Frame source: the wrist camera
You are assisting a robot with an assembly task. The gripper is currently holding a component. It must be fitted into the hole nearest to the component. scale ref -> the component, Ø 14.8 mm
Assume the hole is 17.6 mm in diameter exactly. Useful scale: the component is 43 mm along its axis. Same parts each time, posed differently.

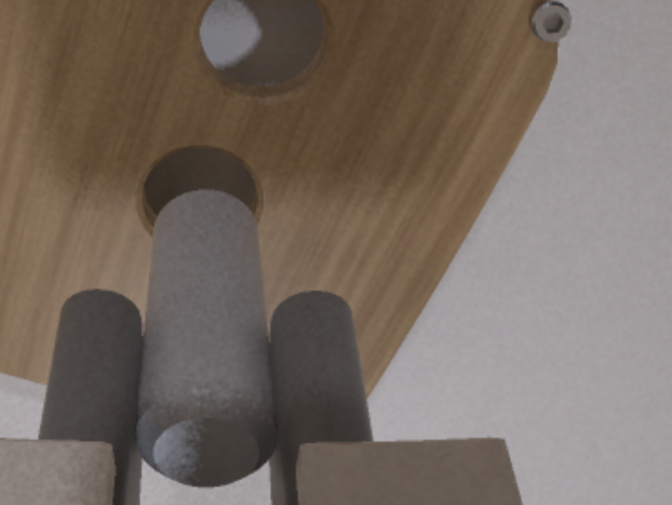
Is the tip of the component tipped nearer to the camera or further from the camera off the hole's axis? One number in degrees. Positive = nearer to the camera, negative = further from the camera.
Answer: 0
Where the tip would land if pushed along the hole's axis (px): (206, 202)

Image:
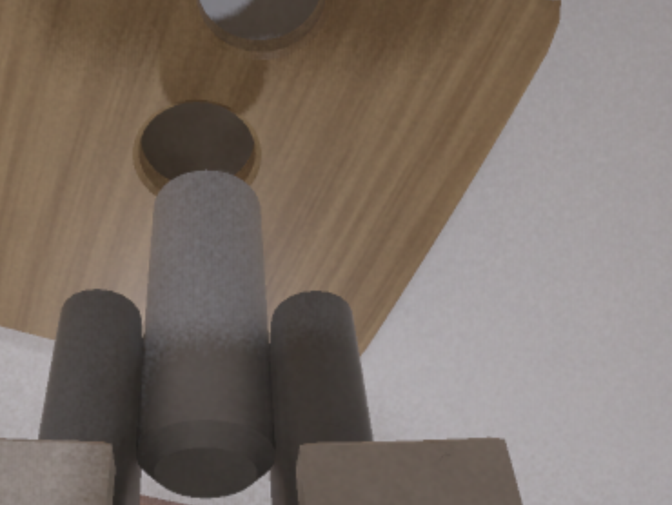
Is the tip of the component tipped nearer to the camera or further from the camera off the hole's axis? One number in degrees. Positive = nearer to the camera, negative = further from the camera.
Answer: 6
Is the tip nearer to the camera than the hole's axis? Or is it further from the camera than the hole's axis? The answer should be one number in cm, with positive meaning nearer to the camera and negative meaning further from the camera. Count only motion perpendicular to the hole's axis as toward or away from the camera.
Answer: -0.10
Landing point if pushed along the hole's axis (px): (207, 162)

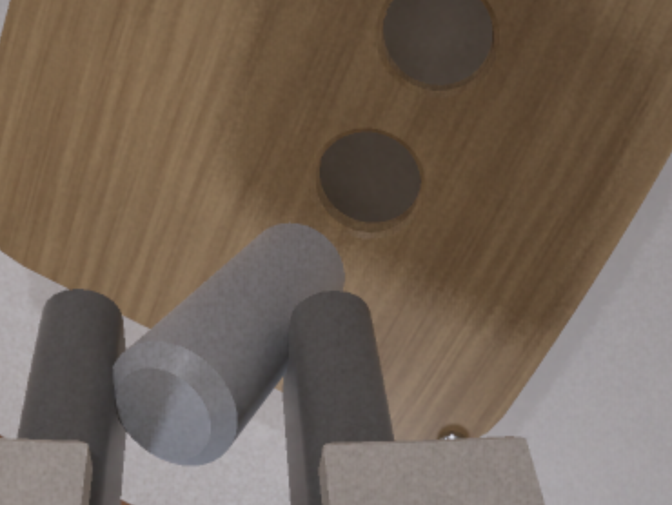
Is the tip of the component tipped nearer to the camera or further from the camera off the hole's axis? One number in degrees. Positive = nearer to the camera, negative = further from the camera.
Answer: -1
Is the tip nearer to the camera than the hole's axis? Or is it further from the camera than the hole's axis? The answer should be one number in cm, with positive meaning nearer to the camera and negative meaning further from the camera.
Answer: -0.77
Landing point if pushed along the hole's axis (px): (322, 213)
